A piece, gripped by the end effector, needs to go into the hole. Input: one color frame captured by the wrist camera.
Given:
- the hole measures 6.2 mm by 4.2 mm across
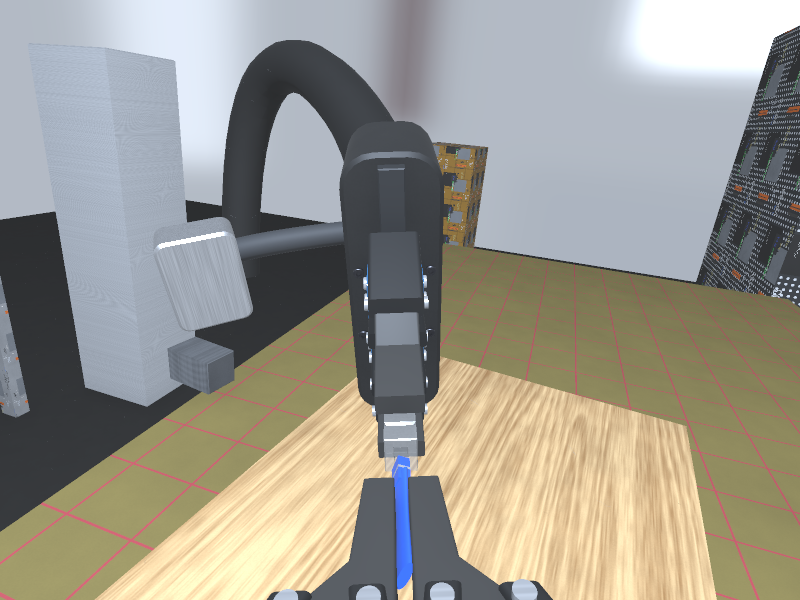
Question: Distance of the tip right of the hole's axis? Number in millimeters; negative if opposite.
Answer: -0.2

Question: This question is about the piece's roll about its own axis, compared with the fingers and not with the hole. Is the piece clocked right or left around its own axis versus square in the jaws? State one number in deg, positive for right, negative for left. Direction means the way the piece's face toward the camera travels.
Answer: +21
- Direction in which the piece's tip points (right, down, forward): [-0.02, -0.36, 0.93]
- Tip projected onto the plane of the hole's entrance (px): (399,446)
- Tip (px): (400,463)

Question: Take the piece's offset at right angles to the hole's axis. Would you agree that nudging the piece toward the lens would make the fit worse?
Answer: Yes
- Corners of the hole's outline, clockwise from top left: (393,447), (407,447), (408,463), (394,464)

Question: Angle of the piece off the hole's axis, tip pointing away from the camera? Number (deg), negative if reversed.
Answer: 0

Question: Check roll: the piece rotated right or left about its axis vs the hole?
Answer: Right

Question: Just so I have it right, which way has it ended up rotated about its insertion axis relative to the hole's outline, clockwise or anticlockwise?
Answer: Clockwise
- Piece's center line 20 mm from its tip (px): (402,519)
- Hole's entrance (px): (401,455)
